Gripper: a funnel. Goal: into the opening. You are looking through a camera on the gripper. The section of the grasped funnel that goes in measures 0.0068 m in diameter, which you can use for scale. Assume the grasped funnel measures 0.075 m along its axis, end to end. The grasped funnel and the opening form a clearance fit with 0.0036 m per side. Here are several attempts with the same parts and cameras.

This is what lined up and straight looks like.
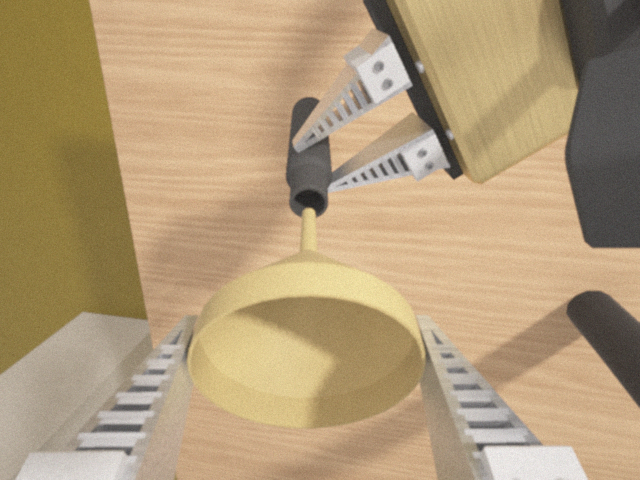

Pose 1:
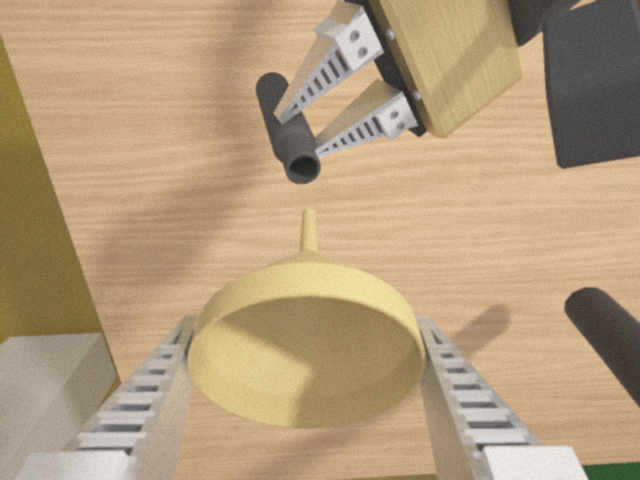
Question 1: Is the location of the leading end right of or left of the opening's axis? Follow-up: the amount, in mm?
left, 4.5 mm
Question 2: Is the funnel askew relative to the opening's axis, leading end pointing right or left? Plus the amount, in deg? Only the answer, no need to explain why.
right, 11°
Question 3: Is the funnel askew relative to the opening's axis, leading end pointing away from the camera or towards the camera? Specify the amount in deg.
away, 6°

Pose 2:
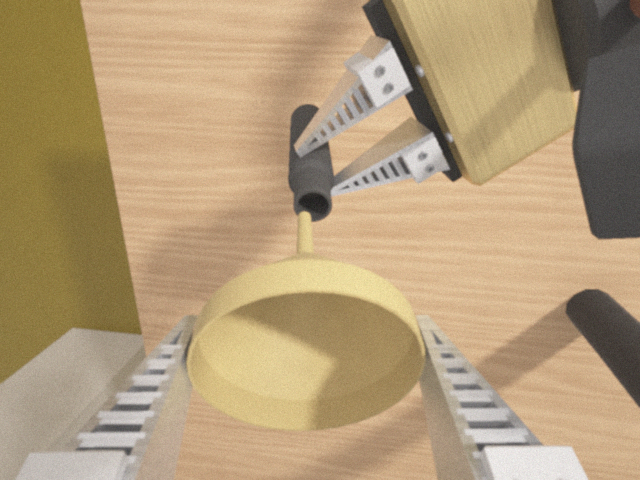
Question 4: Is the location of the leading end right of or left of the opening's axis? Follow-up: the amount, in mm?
left, 3.9 mm
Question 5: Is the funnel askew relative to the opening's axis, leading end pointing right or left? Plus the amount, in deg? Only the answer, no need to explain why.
0°
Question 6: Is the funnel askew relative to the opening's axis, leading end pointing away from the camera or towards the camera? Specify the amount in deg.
0°

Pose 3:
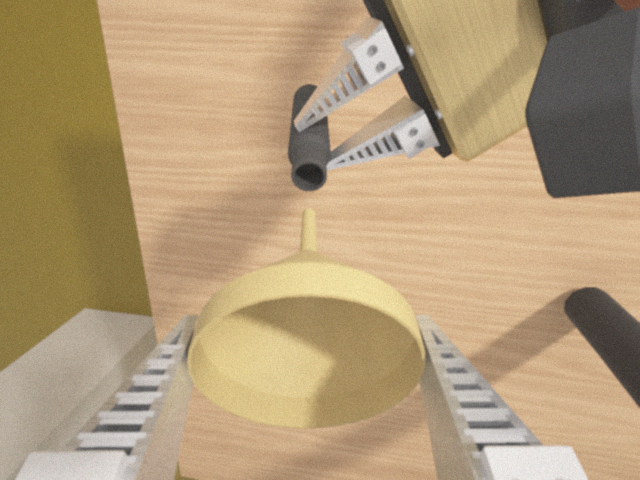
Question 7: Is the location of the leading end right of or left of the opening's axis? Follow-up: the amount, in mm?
left, 0.1 mm
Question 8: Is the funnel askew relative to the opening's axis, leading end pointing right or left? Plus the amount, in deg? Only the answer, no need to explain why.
0°
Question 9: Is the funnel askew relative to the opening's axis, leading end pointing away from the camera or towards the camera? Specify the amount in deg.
0°

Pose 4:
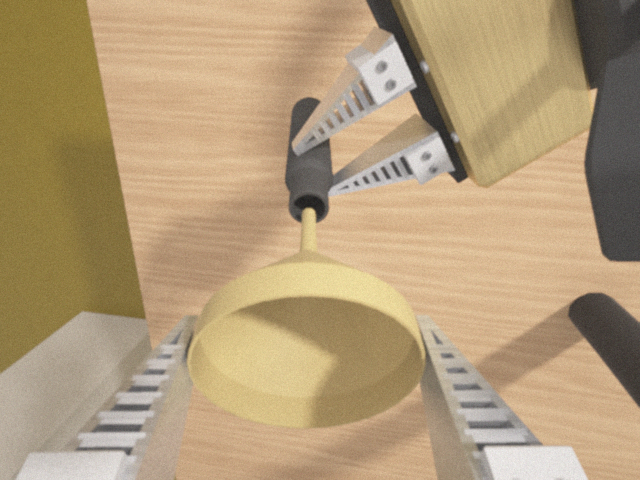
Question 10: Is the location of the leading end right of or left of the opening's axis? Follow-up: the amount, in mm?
0.0 mm
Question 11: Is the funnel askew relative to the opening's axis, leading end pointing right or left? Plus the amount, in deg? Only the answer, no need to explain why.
0°
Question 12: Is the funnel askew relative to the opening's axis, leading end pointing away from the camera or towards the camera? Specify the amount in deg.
0°

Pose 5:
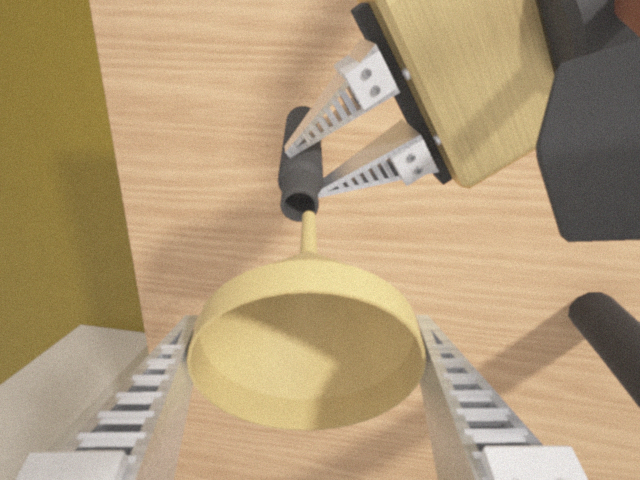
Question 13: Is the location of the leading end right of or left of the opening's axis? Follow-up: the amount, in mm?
right, 4.1 mm
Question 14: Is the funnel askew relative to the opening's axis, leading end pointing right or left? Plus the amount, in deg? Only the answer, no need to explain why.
0°
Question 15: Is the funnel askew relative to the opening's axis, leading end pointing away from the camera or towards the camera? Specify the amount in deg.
towards, 1°

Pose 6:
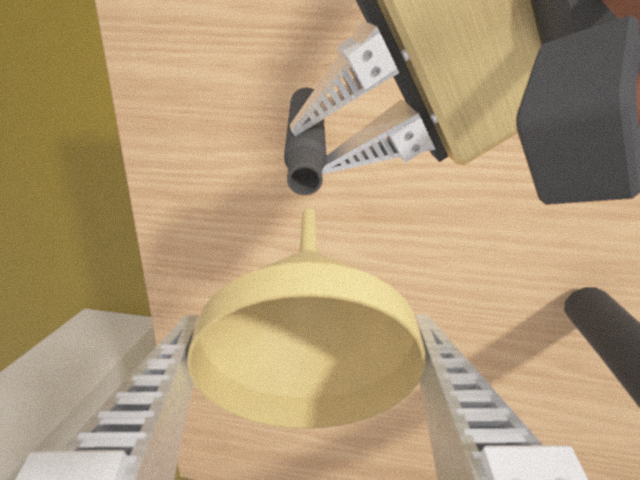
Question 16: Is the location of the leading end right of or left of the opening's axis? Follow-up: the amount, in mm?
right, 2.0 mm
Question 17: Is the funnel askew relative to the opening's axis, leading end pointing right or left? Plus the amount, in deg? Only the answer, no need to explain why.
0°
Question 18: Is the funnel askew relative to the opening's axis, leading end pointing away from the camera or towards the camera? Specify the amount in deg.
0°

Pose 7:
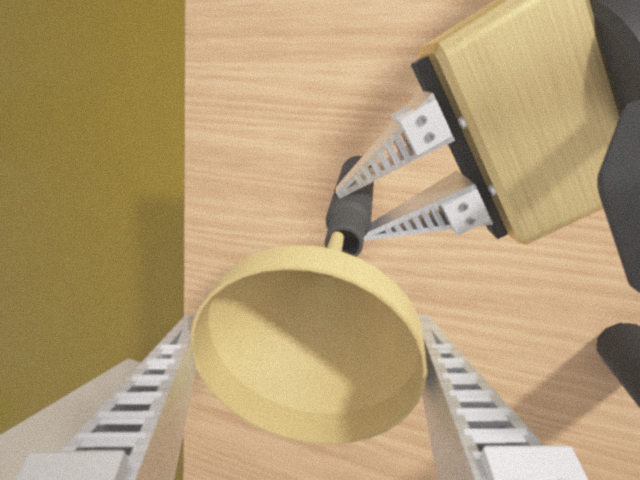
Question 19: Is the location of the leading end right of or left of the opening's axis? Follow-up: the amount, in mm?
left, 3.4 mm
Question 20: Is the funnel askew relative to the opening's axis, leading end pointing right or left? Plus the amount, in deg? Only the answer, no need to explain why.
right, 1°
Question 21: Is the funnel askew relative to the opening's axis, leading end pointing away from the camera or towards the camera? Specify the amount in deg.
0°
